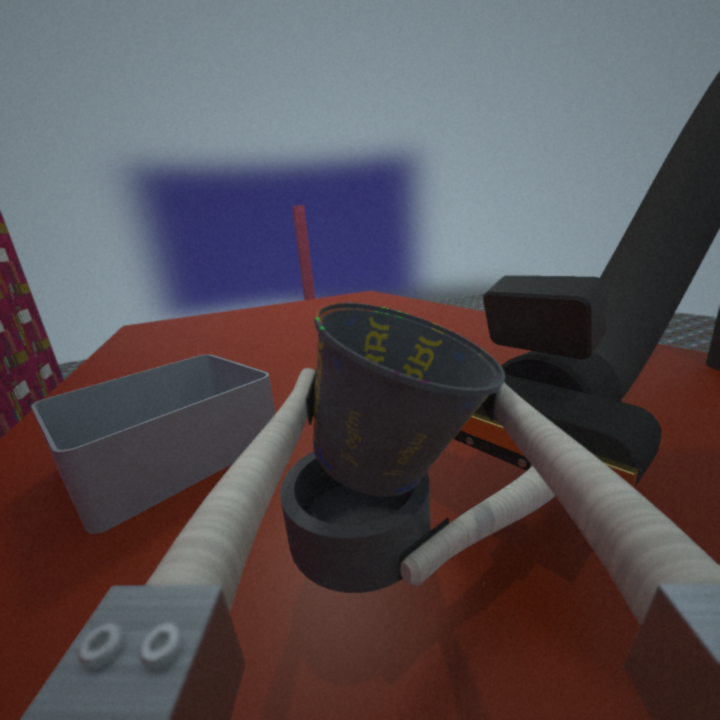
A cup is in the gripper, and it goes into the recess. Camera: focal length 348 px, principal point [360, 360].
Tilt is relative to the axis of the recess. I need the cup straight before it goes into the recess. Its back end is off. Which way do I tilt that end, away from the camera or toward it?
Away from the camera.

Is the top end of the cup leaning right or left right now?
Right

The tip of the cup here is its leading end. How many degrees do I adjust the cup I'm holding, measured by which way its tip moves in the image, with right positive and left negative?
20°

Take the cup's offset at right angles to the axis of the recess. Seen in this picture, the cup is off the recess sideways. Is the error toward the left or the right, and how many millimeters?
Toward the right, 6.1 mm

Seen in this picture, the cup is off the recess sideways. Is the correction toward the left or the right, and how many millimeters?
Toward the left, 6.1 mm

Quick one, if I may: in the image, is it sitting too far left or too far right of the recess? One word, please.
right

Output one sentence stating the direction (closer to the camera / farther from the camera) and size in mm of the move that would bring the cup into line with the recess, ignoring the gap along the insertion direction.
Move it 3.8 mm closer to the camera.

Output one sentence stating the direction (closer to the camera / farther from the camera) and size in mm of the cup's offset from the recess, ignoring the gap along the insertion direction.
The cup is 3.8 mm farther from the camera.

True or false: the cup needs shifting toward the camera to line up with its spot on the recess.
True
